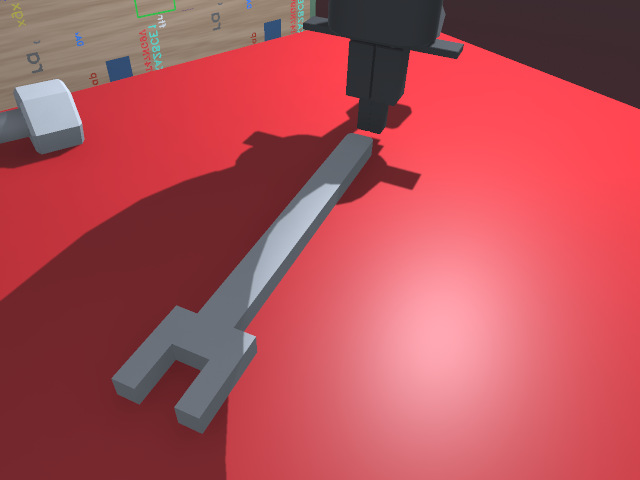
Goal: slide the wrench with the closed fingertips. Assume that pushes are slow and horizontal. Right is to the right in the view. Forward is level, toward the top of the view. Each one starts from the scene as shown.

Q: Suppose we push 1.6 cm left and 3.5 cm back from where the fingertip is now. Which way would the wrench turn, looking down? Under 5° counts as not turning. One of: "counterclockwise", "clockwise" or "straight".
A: straight

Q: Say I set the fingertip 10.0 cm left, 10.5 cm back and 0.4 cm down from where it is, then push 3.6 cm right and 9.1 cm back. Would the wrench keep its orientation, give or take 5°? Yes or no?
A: Yes

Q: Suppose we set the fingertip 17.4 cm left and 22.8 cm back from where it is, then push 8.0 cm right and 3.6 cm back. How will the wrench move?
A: It slides, and turns counterclockwise by about 20° (seen from above).
